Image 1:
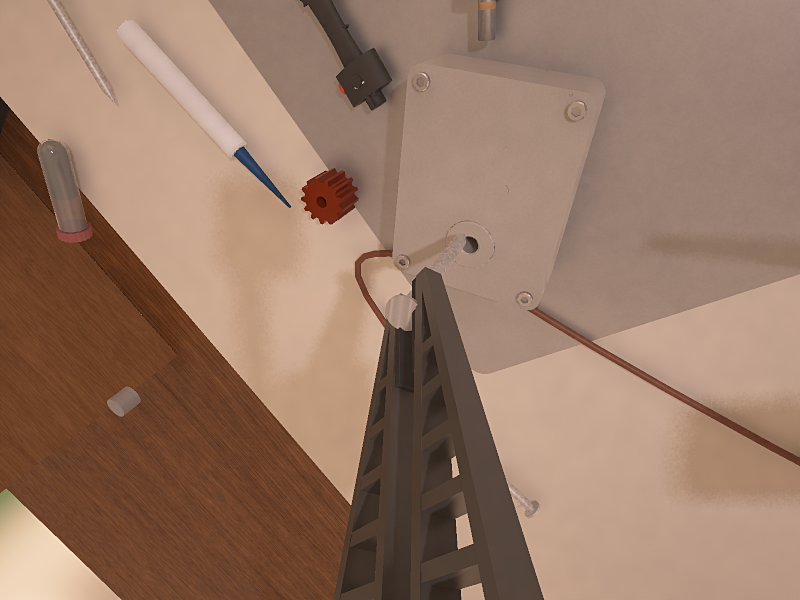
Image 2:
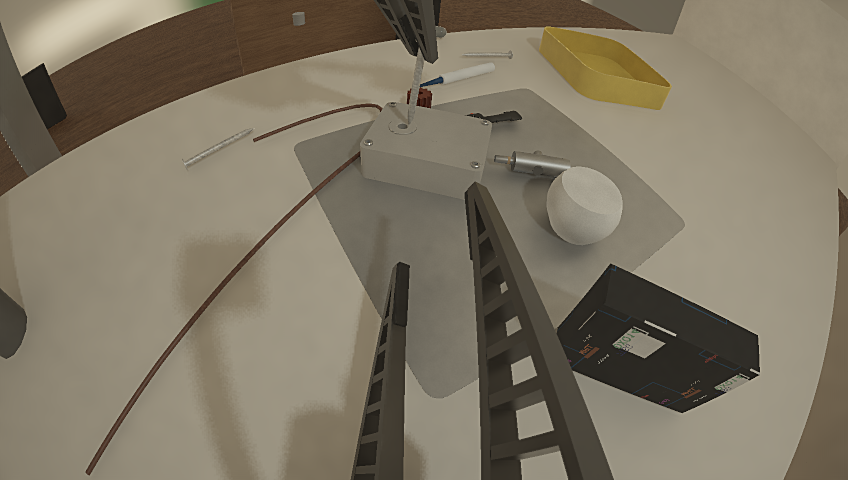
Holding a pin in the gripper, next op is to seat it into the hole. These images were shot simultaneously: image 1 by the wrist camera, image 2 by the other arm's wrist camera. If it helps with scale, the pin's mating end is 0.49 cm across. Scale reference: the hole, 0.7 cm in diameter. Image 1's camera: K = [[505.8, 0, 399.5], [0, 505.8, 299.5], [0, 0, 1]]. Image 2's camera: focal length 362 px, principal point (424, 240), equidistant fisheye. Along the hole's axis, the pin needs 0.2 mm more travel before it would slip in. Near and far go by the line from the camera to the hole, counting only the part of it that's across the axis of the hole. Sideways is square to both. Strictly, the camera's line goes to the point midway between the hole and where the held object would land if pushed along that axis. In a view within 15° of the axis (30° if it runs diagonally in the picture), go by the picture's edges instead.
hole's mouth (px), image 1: (468, 245)
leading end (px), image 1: (464, 235)
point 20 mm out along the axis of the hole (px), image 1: (451, 269)
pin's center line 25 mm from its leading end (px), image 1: (446, 258)
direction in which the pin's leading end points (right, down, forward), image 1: [0.35, -0.43, 0.83]
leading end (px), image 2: (409, 124)
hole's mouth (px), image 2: (402, 125)
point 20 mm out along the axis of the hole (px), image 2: (403, 101)
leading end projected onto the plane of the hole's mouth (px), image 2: (409, 124)
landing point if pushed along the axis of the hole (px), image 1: (464, 234)
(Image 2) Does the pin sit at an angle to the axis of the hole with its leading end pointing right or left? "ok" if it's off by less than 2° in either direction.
left
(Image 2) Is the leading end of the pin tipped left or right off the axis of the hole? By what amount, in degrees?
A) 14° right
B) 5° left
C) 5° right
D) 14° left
B
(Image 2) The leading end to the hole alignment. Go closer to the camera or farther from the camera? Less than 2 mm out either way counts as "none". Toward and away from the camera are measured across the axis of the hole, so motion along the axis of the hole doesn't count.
none
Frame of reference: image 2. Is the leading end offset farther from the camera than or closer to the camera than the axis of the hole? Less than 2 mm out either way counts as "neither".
neither
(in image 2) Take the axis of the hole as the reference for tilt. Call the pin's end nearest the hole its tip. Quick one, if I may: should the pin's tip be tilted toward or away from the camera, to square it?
Toward
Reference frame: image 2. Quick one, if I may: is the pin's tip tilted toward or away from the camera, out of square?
Away
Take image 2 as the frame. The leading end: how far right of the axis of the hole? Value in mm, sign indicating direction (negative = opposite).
+4
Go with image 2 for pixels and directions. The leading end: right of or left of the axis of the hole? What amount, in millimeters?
4 mm right
